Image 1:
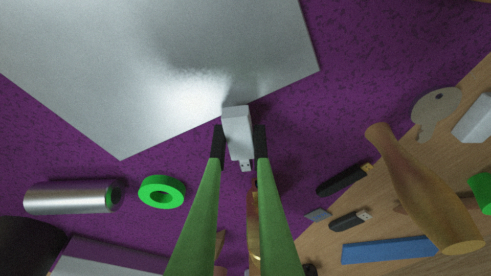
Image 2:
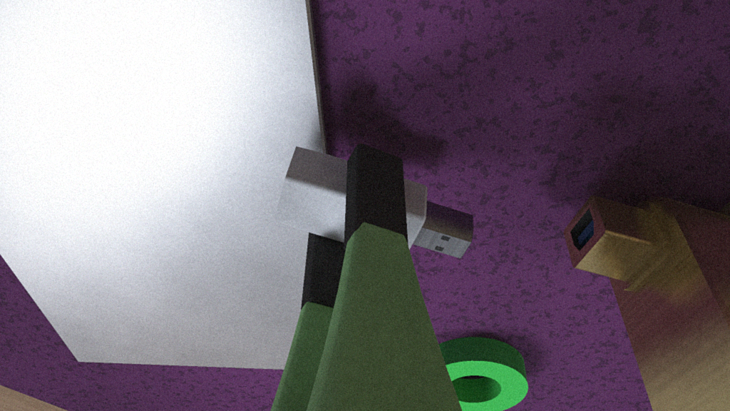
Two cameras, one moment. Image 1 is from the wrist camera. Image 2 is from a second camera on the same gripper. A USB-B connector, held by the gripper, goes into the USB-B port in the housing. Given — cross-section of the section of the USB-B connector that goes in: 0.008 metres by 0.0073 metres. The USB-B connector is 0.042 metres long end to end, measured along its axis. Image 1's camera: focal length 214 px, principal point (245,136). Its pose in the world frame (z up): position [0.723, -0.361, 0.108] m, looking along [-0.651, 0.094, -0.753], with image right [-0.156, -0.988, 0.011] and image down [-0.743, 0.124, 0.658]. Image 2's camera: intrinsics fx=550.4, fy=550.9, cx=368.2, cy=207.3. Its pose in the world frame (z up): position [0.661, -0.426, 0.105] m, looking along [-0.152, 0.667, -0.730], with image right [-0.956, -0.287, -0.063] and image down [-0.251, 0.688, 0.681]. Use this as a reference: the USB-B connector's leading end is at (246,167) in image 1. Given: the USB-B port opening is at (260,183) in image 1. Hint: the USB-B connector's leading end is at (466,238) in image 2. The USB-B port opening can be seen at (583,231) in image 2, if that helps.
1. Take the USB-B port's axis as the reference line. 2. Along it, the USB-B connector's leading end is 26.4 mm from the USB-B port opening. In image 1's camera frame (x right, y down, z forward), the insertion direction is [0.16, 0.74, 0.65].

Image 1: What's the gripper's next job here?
Tilt the USB-B connector's rear end 3 degrees closer to the camera, pivoting on its tip. Move the USB-B connector 6.8 mm right and 4.9 mm farther from the camera. Then guide it straight in.
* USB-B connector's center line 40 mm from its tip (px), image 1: (235,114)
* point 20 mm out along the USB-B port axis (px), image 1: (257,165)
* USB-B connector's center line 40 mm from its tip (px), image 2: (292,185)
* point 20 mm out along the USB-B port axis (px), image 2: (502,209)
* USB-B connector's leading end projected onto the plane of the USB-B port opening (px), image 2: (573,266)
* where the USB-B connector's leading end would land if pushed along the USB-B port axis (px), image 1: (252,191)

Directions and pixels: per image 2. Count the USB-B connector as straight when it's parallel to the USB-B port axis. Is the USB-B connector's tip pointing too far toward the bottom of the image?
Yes
